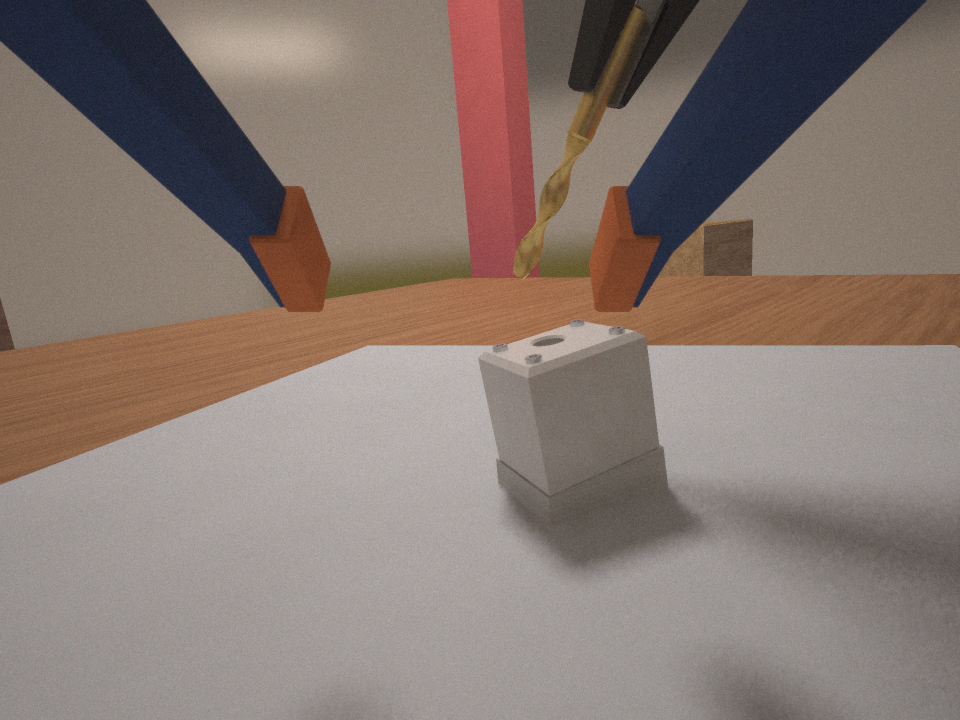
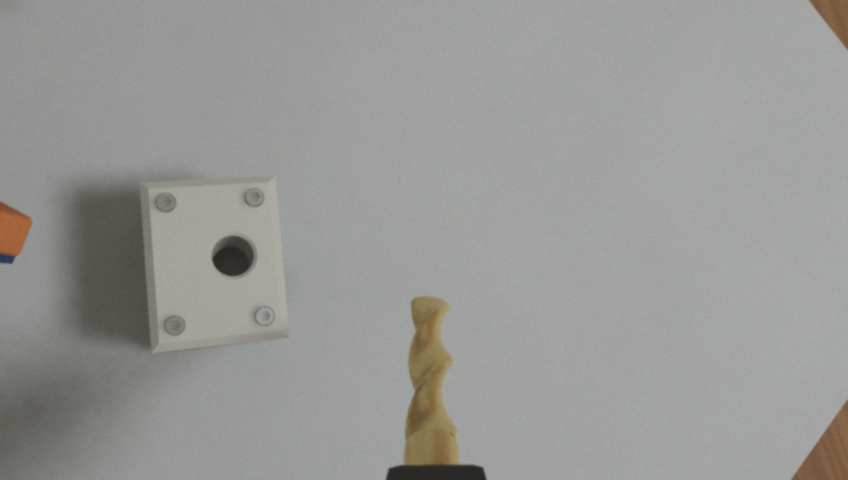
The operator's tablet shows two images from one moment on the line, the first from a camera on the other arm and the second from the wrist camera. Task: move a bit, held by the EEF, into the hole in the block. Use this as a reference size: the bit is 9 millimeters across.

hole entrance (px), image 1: (548, 340)
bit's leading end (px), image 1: (518, 275)
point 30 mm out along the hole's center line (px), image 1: (530, 239)
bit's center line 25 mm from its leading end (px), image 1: (546, 210)
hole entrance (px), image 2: (232, 255)
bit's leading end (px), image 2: (430, 304)
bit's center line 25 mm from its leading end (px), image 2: (431, 363)
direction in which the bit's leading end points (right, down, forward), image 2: [0.00, -0.38, 0.93]
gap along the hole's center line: 14.5 mm
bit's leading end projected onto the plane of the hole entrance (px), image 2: (414, 307)
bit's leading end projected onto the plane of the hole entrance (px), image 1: (525, 313)
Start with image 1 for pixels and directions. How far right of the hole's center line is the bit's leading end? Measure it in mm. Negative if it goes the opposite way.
-5.8
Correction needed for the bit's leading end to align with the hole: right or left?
right
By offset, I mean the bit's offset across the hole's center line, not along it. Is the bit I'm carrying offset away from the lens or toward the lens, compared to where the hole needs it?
It's offset away from the lens.
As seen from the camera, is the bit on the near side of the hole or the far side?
far
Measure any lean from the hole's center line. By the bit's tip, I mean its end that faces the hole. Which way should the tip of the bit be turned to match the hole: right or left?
Right
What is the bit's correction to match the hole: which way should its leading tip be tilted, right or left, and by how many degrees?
Right, 34 degrees
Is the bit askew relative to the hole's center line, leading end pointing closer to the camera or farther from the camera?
farther
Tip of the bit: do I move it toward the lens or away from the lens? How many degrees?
Toward the lens, 3°
